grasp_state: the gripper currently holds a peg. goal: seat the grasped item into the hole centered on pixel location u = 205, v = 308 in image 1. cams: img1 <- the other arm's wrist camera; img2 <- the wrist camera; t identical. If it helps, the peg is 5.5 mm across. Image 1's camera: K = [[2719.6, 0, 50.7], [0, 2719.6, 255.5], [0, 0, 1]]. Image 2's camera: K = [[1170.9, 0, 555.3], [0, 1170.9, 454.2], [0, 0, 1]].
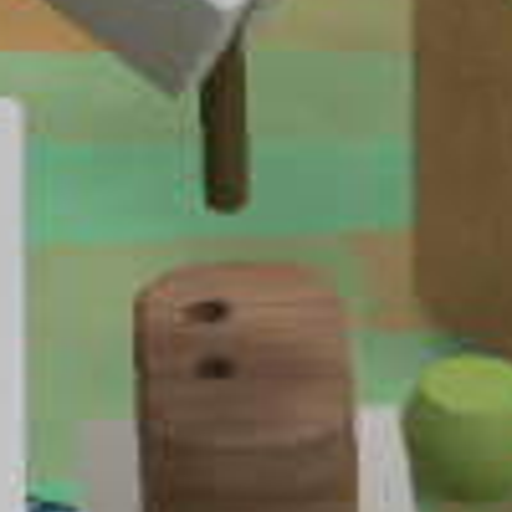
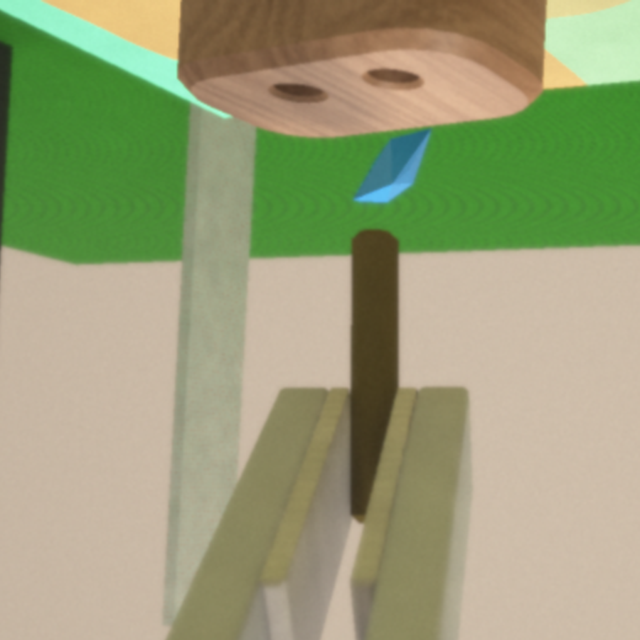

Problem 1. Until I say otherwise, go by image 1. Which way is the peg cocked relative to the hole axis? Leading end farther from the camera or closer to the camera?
Closer
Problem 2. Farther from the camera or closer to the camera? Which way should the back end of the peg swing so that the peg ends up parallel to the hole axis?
Closer
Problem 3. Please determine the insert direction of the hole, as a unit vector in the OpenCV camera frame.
[0.06, 0.87, 0.48]
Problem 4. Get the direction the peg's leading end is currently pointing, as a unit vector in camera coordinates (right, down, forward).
[0.06, 0.90, 0.43]
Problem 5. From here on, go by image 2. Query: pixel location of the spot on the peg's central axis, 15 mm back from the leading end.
[374, 361]
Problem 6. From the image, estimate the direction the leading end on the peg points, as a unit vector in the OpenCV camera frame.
[-0.01, -1.00, 0.05]
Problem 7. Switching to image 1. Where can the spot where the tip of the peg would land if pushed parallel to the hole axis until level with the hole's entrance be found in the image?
[231, 322]
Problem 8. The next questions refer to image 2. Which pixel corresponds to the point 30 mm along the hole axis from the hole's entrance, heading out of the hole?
[379, 344]
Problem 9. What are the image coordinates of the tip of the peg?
[375, 232]
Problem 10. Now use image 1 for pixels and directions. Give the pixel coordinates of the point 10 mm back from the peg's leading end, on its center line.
[224, 132]
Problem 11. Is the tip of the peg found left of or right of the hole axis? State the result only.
Right
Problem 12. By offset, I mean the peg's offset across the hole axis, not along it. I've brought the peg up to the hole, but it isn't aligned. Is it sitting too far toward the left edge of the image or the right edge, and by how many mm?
The right edge, 3 mm
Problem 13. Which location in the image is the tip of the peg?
[226, 207]
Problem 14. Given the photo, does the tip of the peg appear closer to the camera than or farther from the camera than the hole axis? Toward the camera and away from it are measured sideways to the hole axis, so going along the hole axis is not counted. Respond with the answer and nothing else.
Closer
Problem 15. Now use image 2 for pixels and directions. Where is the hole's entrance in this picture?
[393, 79]
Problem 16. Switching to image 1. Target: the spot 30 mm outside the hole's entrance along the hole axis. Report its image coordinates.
[196, 96]
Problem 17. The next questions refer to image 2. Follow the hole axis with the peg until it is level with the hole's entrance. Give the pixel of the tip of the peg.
[382, 92]
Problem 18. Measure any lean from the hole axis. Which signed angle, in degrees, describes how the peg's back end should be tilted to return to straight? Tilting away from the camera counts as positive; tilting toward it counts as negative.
+2°
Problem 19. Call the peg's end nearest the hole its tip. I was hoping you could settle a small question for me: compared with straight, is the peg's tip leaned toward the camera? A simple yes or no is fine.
No
